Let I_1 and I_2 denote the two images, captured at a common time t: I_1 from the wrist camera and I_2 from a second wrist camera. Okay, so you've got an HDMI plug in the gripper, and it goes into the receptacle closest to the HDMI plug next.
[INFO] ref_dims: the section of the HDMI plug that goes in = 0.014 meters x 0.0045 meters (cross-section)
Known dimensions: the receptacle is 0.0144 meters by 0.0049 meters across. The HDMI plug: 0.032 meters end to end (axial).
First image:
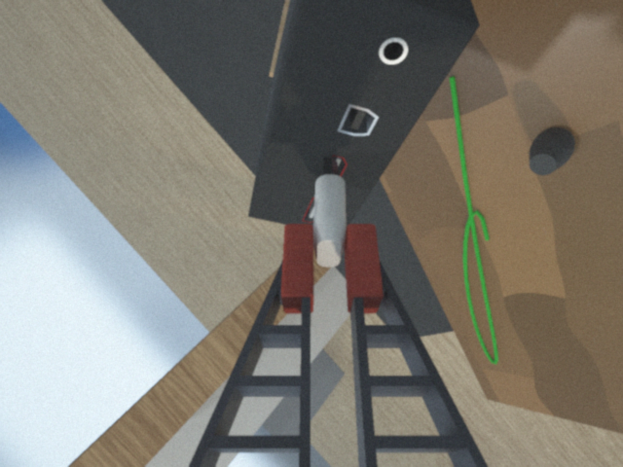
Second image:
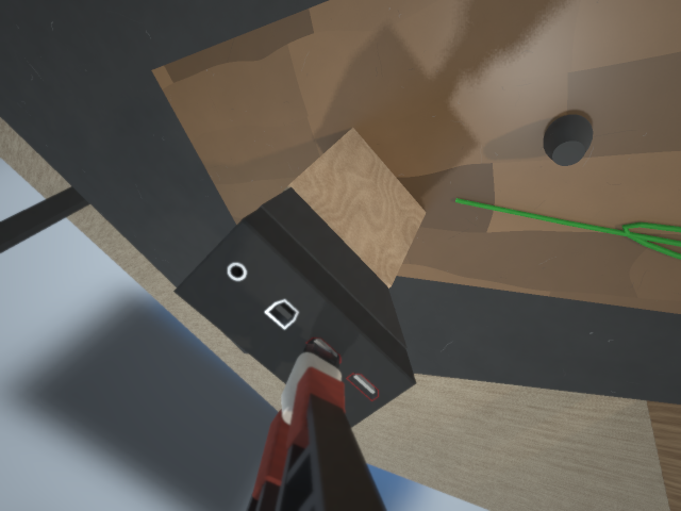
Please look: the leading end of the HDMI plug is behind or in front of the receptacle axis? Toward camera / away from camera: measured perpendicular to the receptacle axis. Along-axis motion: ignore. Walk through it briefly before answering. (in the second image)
The second image: tip at [323, 354], receptacle at [325, 351]
The first image: tip at [330, 174], receptacle at [333, 173]
Let g be the gap along the axis, d the offset away from the second image's camera, and s the offset to the right in the second image
s ≈ -0.8 mm
In the second image it looks 1.2 mm out along the axis: 0.6 g + 0.8 d = 1.2
In the first image it looks -1.1 mm across the axis (right is positive): -0.92 d + 0.4 s = -1.1
Solving: g = 0.9 mm, d = 0.8 mm
Answer: behind
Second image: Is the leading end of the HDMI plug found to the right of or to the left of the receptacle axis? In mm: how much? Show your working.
Tip at [323, 354], receptacle at [325, 351]
Gap along the axis ≈ 1.0 mm
Pushed straight in, it lands at [323, 352]
Its miss has a component of 2.2 px to the left
Scale that way ≈ 2.69 px/mm
Offset = 2.2 / 2.69 = 0.8 mm
Answer: left, 0.8 mm
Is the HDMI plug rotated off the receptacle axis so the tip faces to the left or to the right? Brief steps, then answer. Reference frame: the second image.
Tip at [323, 354]
10 mm back along its center line: [318, 371]
If it were straight, that would be at [321, 373]
The difference has a component of 3.0 px to the left
At about 2.96 px/mm, that's 3.0 / 2.96 = 1.0 mm
Its rear end leans asin(1.0 / 10) = 6° that way, so its tip points to the right
Answer: right
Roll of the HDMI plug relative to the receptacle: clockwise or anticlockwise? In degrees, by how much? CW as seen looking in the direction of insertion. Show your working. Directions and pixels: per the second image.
Across its tip, its midline runs from [306, 344] to [339, 364]
Matched to the receptacle, that would run from [310, 341] to [335, 367]
So it's rolled about 16° anticlockwise
Answer: anticlockwise, 16°
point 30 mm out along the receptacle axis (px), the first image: [330, 253]
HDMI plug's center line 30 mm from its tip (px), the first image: [329, 248]
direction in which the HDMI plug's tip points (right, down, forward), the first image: [0.04, -0.76, 0.65]
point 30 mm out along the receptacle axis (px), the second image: [318, 418]
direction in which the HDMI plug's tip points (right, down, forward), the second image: [0.12, -0.26, 0.96]
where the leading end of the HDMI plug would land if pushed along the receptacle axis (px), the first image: [330, 172]
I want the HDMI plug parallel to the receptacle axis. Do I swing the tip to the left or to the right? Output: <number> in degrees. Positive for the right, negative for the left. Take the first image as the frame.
1
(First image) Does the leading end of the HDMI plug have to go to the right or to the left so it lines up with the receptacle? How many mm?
right, 1.1 mm
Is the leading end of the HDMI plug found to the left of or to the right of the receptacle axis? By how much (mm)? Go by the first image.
left, 1.1 mm
